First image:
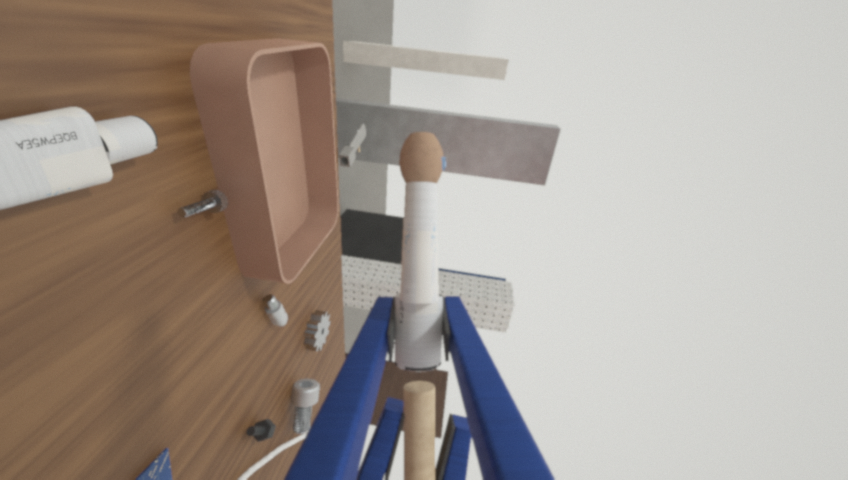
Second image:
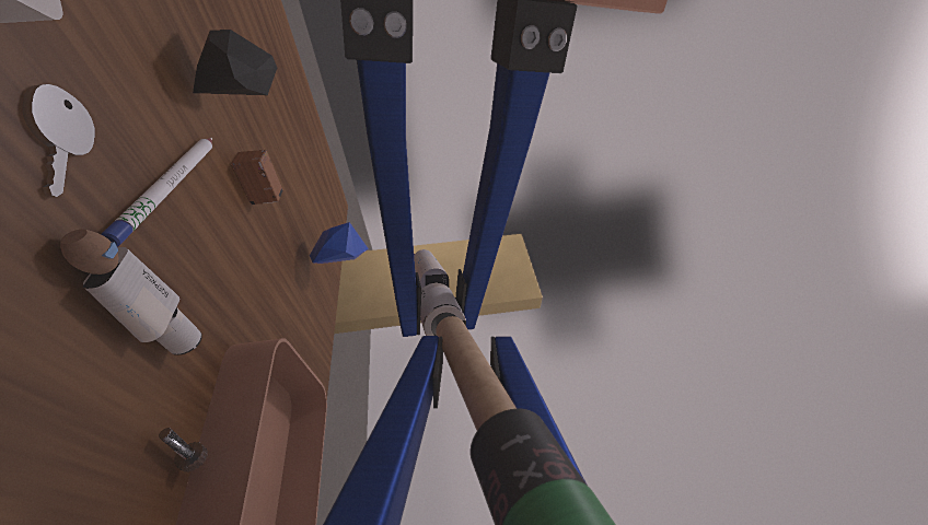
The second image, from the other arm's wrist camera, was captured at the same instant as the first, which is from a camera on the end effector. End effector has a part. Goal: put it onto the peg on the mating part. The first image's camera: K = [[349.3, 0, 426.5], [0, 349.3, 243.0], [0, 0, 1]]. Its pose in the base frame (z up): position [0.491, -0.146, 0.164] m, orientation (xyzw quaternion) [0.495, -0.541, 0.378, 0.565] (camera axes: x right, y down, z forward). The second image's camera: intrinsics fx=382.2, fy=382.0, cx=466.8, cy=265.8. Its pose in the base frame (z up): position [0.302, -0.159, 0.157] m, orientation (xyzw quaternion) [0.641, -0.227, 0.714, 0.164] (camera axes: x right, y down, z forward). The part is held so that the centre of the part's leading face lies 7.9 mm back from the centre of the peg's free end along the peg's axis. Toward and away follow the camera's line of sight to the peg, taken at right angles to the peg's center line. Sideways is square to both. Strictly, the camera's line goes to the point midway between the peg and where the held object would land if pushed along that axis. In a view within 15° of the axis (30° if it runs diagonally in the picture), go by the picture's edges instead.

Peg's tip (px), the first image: (419, 386)
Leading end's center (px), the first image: (417, 363)
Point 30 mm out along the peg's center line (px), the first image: (418, 303)
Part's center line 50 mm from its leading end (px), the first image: (420, 226)
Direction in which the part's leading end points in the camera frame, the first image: [-0.02, 1.00, 0.02]
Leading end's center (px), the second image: (445, 325)
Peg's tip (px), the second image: (450, 330)
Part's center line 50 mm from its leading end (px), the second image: (427, 280)
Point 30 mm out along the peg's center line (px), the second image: (436, 301)
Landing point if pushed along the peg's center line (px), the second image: (449, 334)
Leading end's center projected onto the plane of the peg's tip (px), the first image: (418, 385)

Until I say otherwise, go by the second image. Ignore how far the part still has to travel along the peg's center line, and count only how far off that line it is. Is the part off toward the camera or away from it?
away

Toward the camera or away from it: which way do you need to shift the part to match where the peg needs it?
Toward

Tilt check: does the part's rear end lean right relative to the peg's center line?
Yes

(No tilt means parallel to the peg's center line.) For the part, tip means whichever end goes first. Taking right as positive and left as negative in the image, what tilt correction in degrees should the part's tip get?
2°

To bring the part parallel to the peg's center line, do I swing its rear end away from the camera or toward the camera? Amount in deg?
Away, 2 degrees

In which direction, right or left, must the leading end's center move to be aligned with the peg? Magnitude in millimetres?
Right, 1.0 mm

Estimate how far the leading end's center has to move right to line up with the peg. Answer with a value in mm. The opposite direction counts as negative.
1.0
